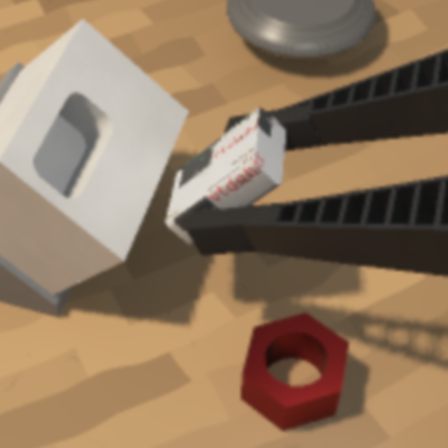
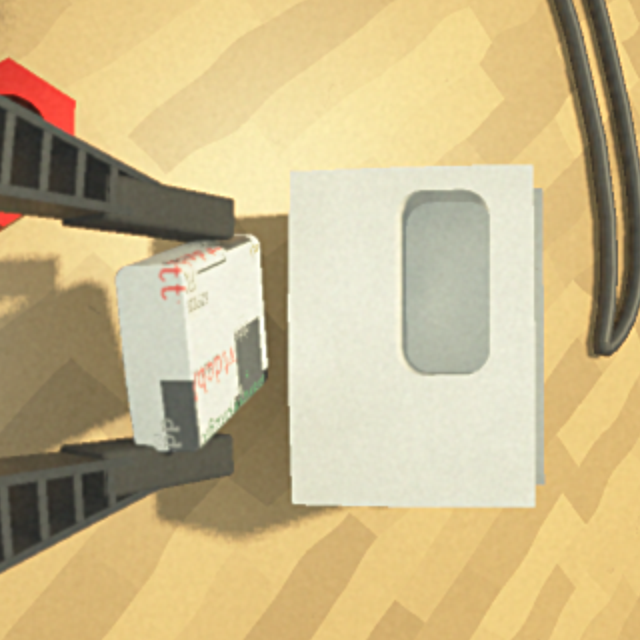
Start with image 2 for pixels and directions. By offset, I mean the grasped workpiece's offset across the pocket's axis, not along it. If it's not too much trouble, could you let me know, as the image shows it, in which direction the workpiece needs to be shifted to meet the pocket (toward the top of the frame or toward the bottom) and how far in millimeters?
Toward the top of the frame, 6 mm

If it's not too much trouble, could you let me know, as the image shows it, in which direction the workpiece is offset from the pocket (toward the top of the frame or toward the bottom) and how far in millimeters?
Toward the bottom of the frame, 6 mm

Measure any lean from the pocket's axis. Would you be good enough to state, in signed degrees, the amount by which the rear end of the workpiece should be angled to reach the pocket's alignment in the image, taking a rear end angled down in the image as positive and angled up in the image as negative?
-14°

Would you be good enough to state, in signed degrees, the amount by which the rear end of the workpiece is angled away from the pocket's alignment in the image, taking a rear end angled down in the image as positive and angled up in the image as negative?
+14°

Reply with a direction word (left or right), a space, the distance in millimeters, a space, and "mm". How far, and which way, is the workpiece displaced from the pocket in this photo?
left 43 mm
